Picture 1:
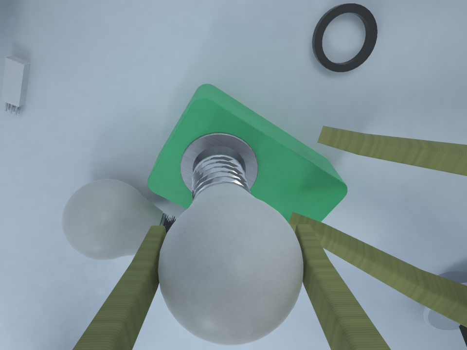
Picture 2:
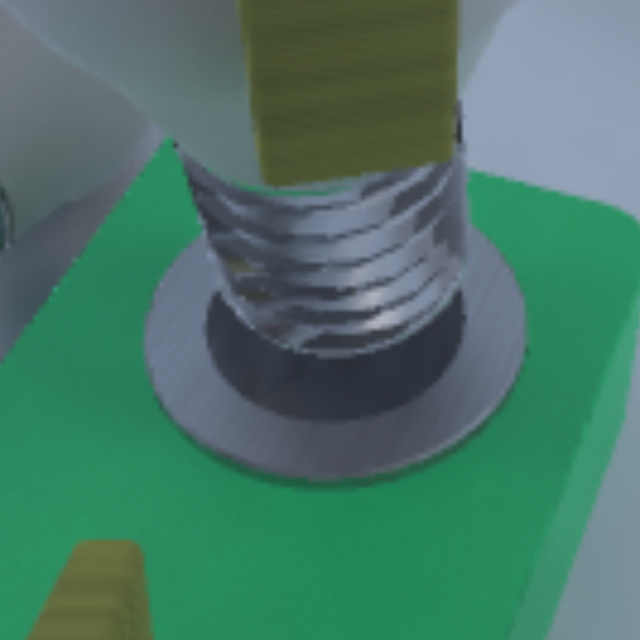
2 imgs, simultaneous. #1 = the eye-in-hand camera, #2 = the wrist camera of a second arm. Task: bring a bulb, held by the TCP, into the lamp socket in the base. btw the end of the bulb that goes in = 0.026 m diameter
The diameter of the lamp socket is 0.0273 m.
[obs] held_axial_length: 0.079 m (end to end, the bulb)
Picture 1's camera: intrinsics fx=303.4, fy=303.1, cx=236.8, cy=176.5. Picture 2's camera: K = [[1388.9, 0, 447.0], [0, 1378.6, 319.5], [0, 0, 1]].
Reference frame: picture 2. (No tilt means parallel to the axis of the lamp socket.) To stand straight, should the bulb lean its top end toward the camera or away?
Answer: away
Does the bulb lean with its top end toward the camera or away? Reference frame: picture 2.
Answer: toward
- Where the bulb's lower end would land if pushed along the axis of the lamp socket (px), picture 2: [348, 312]
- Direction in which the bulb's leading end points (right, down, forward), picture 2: [0.04, 0.56, 0.83]
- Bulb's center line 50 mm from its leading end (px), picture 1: [229, 252]
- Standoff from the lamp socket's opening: 9 mm
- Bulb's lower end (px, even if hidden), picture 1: [218, 176]
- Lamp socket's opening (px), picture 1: [219, 170]
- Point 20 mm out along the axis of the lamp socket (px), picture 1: [218, 190]
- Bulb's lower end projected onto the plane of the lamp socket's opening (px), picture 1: [218, 168]
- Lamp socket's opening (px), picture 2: [335, 317]
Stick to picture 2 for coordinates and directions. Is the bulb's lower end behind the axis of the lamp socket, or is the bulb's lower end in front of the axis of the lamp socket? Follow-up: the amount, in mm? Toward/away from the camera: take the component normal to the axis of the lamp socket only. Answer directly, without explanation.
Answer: 0 mm
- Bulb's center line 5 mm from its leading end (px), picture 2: [338, 225]
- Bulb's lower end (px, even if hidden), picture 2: [343, 255]
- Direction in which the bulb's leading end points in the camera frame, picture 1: [-0.13, -0.53, 0.84]
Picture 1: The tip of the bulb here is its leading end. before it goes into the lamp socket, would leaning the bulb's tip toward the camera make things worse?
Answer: yes
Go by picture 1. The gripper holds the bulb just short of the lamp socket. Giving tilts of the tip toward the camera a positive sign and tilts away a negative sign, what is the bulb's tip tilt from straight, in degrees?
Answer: +3°
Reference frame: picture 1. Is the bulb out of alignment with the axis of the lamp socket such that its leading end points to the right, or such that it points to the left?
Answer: Left
